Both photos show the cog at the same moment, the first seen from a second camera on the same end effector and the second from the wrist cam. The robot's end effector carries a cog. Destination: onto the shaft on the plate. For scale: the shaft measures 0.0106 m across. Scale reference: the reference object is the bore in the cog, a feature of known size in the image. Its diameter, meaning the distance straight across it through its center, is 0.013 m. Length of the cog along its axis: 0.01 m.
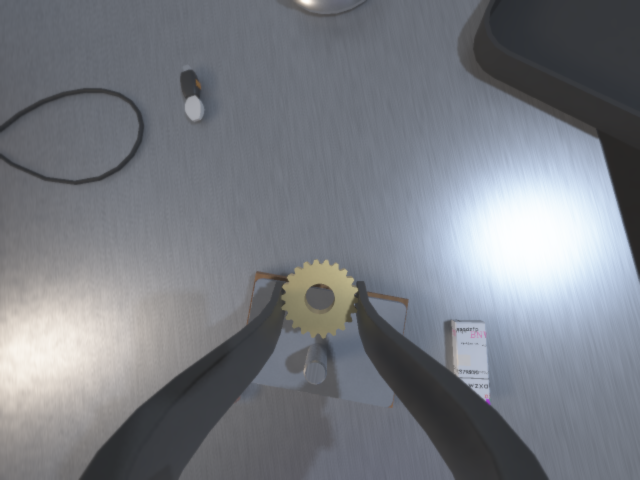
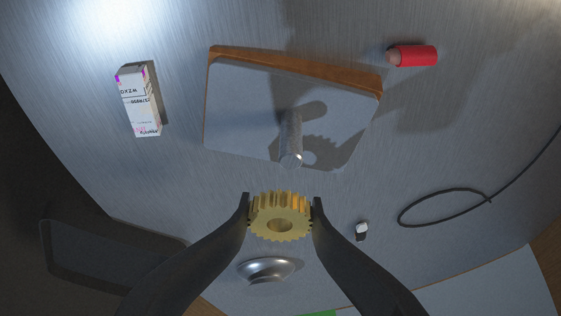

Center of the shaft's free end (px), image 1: [315, 372]
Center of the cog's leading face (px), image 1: [320, 295]
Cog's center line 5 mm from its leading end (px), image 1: [319, 297]
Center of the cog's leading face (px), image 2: [280, 209]
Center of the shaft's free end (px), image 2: [290, 162]
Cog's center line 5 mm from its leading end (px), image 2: [280, 217]
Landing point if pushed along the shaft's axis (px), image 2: [280, 208]
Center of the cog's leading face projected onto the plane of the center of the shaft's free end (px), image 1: [320, 295]

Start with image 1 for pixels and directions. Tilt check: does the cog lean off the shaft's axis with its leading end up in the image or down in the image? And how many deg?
Up, 2°

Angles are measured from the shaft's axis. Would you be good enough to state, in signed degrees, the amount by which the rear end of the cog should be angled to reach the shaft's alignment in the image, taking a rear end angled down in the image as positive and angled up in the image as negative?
-2°

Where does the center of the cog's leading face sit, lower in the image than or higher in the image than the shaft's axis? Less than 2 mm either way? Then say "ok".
Higher

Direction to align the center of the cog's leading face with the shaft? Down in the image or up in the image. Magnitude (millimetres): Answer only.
Down, 34.6 mm

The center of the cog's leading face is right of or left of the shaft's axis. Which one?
Right

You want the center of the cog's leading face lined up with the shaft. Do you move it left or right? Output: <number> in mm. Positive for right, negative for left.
-2.3
